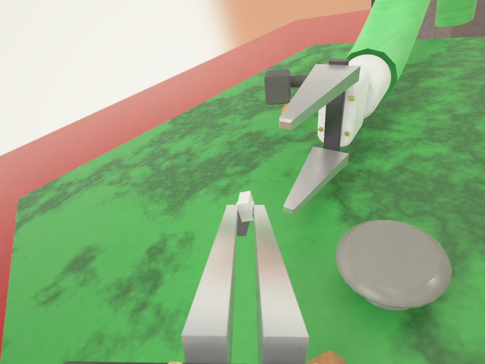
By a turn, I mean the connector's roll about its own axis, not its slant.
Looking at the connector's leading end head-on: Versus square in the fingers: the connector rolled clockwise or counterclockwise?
Clockwise
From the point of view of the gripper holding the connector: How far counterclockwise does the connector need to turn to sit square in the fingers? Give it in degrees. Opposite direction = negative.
-15.3
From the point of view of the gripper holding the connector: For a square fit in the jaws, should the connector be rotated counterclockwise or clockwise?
Clockwise
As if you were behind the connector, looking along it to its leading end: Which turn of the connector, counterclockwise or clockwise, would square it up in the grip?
Clockwise
